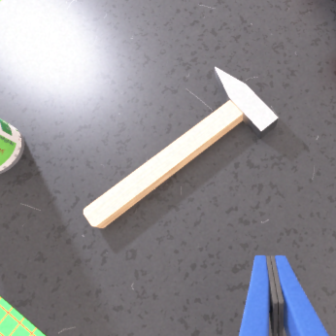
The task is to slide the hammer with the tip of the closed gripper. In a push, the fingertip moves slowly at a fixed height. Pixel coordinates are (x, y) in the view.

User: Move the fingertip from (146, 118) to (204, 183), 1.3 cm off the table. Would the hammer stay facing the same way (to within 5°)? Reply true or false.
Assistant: false
